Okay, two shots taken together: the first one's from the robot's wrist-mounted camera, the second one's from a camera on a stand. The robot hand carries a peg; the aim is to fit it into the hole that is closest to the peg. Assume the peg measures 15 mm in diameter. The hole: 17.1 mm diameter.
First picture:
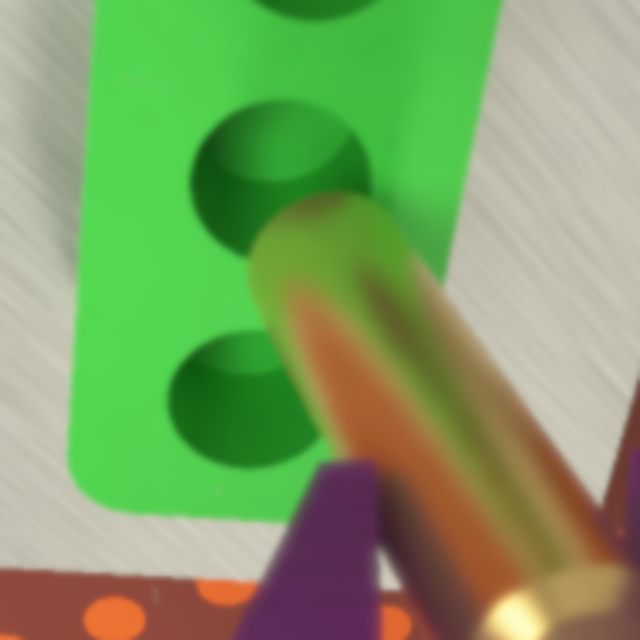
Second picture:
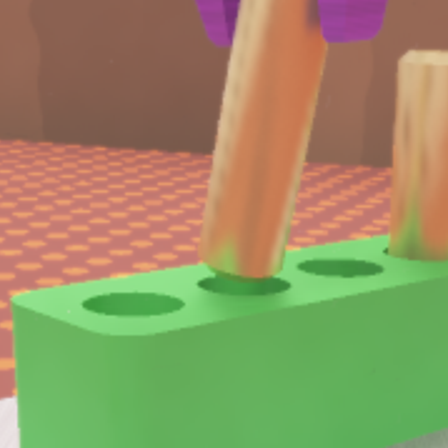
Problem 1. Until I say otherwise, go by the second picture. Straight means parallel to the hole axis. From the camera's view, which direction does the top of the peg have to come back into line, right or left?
Left
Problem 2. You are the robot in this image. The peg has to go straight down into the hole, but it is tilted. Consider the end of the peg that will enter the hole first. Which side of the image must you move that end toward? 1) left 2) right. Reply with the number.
2
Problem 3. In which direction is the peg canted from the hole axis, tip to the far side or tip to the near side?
far side
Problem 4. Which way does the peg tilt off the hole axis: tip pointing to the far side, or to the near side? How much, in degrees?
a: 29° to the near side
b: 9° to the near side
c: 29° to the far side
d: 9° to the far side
d
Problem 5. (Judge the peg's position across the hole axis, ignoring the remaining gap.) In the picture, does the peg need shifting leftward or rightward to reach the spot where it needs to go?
It needs shifting rightward.
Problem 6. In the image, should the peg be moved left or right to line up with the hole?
Right
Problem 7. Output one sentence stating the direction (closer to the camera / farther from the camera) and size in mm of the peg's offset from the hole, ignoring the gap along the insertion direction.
The peg is 6 mm closer to the camera.
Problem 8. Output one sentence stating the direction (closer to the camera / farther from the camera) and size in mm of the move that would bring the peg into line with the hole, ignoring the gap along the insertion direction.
Move it 6 mm farther from the camera.
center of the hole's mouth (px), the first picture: (281,184)
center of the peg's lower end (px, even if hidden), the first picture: (319,255)
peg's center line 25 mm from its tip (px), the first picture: (409,402)
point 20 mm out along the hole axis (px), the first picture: (292,293)
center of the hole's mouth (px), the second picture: (244,284)
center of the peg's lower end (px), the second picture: (238,270)
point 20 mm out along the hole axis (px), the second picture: (245,171)
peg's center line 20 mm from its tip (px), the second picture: (259,158)
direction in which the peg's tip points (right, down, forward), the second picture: [-0.20, 0.86, 0.47]
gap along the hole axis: 4 mm
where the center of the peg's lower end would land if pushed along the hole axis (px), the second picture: (237,292)
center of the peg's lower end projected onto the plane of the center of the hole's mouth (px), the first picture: (316,235)
